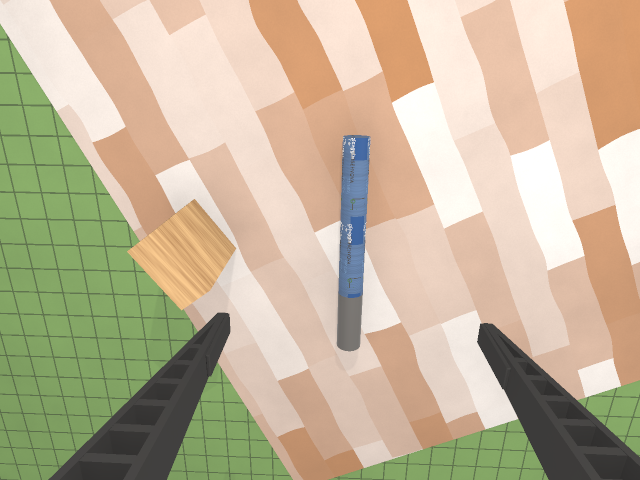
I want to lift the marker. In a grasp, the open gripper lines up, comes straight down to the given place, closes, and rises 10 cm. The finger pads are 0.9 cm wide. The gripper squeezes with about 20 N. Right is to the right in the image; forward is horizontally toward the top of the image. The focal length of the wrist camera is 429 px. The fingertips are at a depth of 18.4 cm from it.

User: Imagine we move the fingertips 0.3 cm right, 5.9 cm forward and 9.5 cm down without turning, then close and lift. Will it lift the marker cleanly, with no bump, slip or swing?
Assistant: Yes.

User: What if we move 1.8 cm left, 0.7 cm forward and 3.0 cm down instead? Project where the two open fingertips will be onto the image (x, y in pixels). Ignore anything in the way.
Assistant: [207, 278] and [423, 286]

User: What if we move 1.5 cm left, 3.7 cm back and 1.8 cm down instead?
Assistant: [214, 367] and [426, 376]

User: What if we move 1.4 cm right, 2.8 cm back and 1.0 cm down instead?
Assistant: [268, 363] and [493, 373]

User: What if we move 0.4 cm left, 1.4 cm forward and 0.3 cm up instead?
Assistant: [217, 296] and [475, 306]

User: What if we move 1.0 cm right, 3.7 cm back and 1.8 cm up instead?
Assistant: [250, 421] and [505, 433]

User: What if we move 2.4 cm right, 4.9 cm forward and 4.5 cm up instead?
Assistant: [261, 257] and [633, 271]

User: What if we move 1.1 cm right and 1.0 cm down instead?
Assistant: [260, 311] and [497, 321]

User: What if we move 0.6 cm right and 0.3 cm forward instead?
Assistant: [242, 317] and [492, 327]
